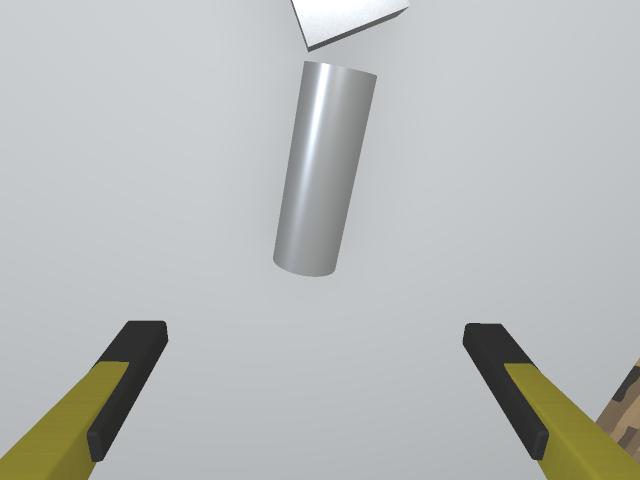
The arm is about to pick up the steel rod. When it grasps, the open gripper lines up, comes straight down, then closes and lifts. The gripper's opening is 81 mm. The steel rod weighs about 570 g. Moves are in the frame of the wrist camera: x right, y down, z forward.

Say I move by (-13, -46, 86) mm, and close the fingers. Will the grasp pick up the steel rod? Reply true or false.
true

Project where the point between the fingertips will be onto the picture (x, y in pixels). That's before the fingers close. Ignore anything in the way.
(292, 197)

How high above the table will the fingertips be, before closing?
13 mm

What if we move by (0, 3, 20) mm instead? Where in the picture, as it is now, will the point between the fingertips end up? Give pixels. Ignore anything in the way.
(317, 327)

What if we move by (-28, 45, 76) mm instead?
(257, 394)

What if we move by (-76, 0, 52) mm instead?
(127, 303)

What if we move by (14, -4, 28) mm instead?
(357, 303)
